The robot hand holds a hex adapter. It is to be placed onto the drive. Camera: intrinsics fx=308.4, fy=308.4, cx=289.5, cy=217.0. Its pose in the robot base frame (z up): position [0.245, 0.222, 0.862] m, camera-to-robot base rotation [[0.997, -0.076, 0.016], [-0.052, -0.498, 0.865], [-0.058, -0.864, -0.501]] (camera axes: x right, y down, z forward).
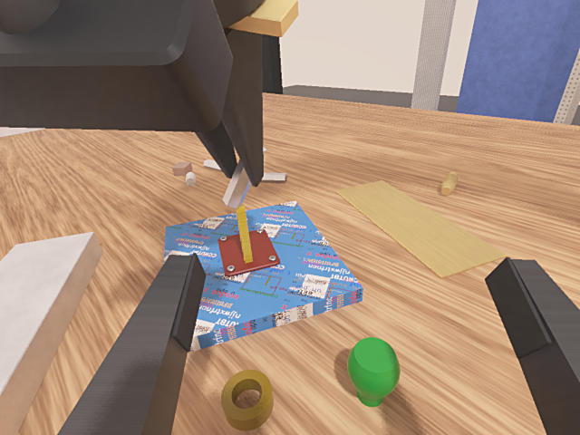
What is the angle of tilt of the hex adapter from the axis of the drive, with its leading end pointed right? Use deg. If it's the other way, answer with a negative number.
-28.5
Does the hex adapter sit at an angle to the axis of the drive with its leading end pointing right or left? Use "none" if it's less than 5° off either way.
left
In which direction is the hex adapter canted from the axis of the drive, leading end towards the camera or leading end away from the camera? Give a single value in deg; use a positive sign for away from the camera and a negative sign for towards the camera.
7.3
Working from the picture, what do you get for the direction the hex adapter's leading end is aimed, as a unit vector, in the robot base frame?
[-0.49, 0.03, -0.87]
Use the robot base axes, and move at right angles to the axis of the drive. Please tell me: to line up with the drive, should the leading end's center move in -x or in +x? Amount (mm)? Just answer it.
6 mm +x
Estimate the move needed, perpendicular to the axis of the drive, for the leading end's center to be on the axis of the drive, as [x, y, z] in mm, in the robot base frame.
[5.5, -0.2, 0.0]
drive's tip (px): (239, 206)
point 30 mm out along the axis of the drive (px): (233, 167)
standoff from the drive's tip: 3 mm
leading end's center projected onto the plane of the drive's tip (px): (232, 207)
